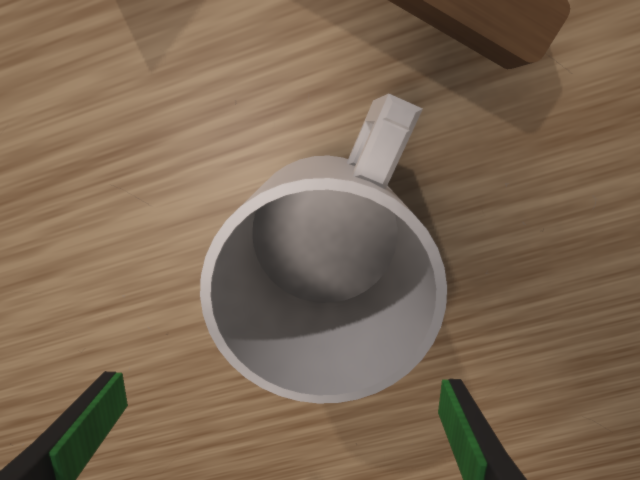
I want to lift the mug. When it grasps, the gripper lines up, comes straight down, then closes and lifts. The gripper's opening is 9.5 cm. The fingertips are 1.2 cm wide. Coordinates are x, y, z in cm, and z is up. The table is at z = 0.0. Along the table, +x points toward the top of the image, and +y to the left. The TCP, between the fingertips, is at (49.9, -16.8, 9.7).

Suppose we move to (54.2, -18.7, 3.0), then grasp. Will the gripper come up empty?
No

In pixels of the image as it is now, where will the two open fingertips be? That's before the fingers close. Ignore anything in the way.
(229, 204) and (448, 207)

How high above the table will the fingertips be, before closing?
3.0 cm

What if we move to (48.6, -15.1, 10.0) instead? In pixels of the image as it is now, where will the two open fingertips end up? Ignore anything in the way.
(72, 430) and (382, 437)
